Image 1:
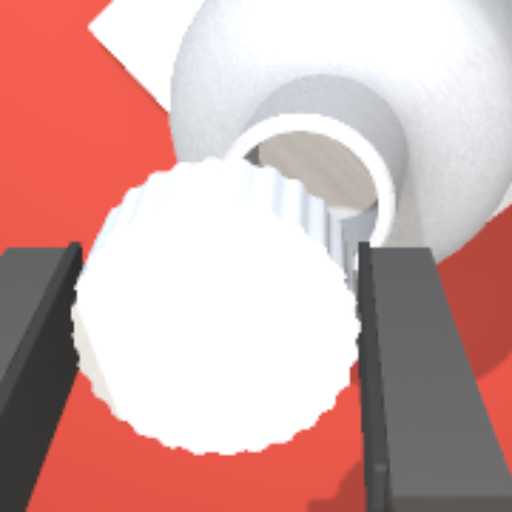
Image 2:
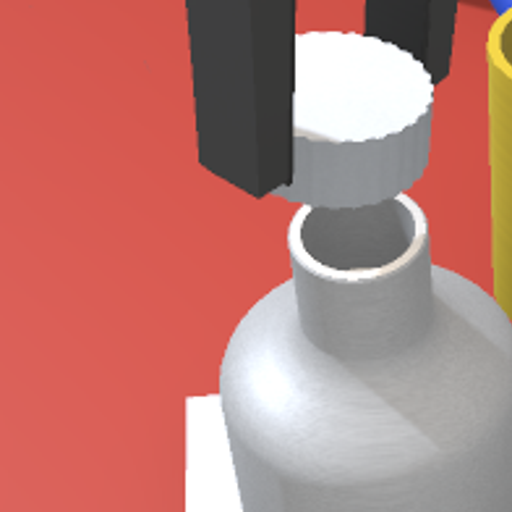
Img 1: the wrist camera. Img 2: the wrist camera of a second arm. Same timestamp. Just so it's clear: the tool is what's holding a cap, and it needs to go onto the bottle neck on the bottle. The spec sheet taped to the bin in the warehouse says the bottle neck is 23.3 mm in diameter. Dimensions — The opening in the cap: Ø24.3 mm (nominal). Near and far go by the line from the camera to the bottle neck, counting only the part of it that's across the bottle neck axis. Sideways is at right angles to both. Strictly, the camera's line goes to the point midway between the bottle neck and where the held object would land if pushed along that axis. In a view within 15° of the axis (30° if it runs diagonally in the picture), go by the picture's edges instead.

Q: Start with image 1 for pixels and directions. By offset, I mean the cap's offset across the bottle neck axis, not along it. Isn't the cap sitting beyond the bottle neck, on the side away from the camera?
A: Yes

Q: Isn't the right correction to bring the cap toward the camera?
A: Yes

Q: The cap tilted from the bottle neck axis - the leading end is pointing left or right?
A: Left

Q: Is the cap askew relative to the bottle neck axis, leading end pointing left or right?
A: Left
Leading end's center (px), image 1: [224, 283]
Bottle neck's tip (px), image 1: [303, 203]
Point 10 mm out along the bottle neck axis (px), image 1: [289, 233]
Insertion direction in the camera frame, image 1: [0.15, -0.42, 0.90]
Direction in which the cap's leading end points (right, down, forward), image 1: [0.00, -0.44, 0.90]
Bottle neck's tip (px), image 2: [358, 230]
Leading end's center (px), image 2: [332, 150]
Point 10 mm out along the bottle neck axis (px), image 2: [353, 185]
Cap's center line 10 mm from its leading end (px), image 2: [334, 95]
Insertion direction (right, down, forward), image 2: [0.02, 0.66, 0.75]
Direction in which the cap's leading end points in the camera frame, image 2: [-0.09, 0.73, 0.67]
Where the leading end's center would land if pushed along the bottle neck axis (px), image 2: [344, 252]
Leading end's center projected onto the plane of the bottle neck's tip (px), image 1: [263, 211]

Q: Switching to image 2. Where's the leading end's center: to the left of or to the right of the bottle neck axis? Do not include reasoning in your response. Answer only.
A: Left

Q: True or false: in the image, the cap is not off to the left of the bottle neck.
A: False
